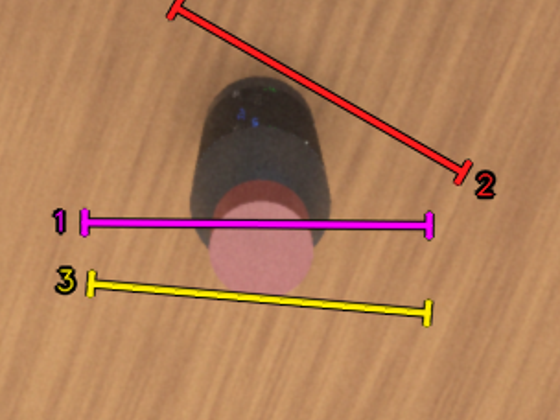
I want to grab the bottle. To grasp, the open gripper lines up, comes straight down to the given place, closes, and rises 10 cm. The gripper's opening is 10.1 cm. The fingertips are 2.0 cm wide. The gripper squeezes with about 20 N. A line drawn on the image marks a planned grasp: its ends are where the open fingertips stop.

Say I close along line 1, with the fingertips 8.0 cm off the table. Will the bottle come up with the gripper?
Yes
